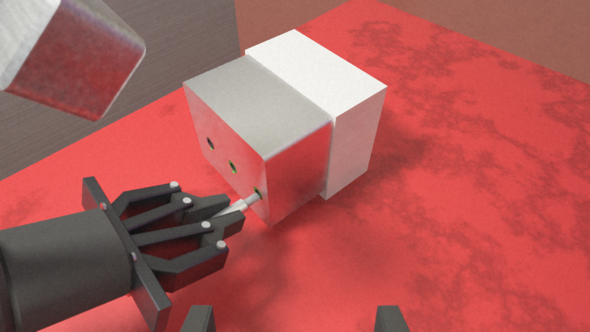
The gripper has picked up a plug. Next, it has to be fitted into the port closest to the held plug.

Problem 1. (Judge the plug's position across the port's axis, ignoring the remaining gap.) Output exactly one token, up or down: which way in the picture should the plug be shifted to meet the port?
up
